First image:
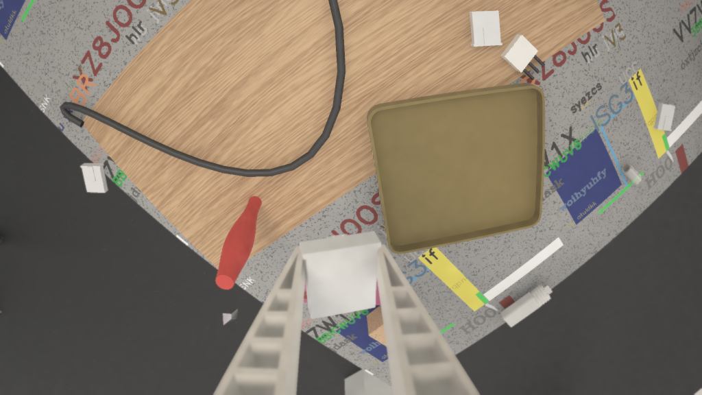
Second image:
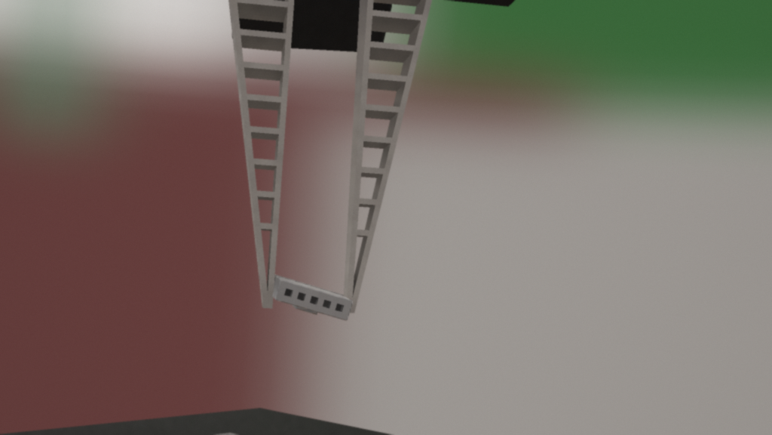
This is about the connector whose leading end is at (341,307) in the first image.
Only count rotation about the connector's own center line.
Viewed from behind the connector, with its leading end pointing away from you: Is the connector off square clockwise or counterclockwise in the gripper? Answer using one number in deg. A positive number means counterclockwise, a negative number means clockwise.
13.0
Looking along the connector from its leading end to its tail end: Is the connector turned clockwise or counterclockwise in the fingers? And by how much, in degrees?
clockwise, 13.0°
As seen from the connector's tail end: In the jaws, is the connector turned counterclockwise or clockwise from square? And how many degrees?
counterclockwise, 13.0°
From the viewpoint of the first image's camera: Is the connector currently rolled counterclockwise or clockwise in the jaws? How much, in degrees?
counterclockwise, 13.0°
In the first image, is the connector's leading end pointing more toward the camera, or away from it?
away
